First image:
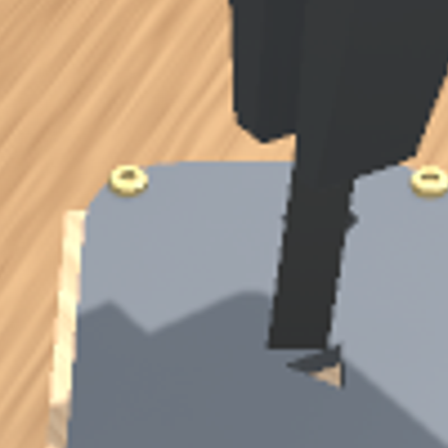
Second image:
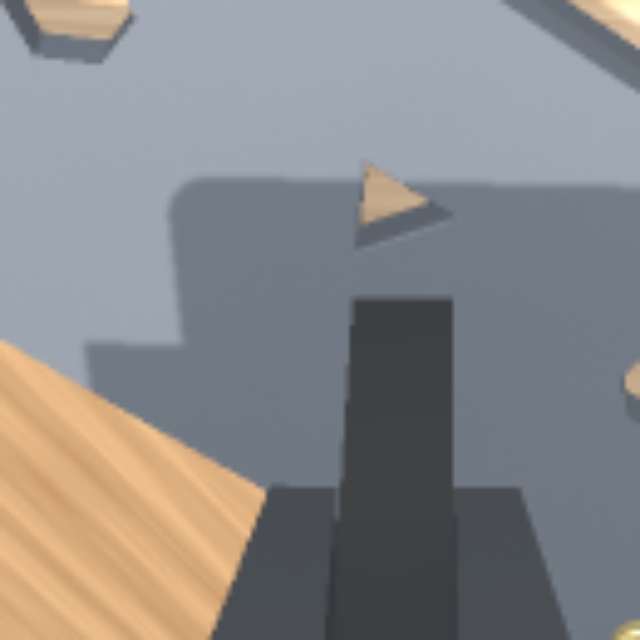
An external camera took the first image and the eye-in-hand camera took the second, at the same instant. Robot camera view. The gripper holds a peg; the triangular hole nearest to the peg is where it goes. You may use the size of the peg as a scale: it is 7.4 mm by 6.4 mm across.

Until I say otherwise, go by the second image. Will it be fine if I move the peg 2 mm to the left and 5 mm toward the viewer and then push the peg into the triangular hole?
No. Tilt the peg's back end 2 degrees to the left and 6 degrees away from the viewer, pivoting on its tip. Twist it 36 degrees clockwise, as seen from its back end. Then make that move, and push it straight in.
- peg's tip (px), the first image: [295, 338]
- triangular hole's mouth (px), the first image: [322, 363]
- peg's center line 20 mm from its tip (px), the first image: [315, 205]
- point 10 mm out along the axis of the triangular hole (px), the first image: [323, 300]
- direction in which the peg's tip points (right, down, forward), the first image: [-0.05, 0.78, 0.62]
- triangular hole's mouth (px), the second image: [392, 212]
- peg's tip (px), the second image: [402, 322]
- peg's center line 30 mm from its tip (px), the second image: [395, 580]
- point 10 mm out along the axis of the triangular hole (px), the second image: [383, 292]
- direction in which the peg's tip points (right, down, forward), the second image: [0.00, -0.42, 0.91]
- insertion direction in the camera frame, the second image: [0.05, -0.50, 0.86]
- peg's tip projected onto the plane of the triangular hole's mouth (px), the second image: [408, 265]
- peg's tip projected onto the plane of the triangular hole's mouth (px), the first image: [294, 384]
